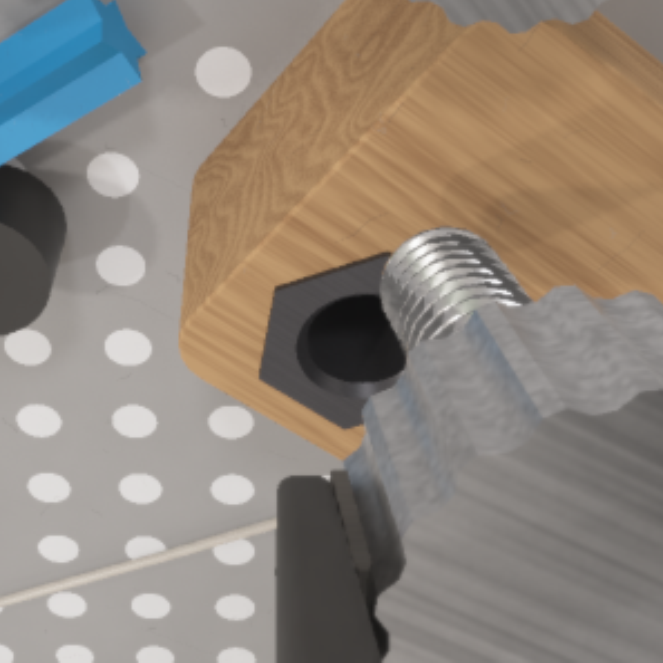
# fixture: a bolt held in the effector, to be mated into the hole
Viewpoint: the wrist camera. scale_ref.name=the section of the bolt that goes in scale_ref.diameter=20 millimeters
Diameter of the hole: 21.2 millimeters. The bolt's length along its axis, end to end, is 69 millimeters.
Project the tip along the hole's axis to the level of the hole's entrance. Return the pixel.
[427, 234]
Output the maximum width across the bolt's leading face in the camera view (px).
116 px
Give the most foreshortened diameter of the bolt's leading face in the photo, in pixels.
102 px
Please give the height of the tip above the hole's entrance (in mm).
12.8 mm
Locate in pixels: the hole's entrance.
[365, 347]
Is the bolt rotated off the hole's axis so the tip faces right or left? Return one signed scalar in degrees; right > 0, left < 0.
-6.5
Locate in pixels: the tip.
[440, 282]
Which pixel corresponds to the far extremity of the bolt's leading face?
[451, 331]
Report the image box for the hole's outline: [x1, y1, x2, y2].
[307, 302, 423, 390]
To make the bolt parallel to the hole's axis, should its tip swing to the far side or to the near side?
near side
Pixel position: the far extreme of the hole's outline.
[375, 389]
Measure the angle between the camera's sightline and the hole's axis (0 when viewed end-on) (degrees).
42.1°
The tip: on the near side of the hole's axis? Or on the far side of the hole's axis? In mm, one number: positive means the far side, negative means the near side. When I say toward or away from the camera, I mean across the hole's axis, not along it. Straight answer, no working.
-22.3
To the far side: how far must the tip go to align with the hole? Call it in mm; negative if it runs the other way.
22.3
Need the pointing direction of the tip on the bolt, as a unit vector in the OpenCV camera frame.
[-0.02, -0.29, 0.96]
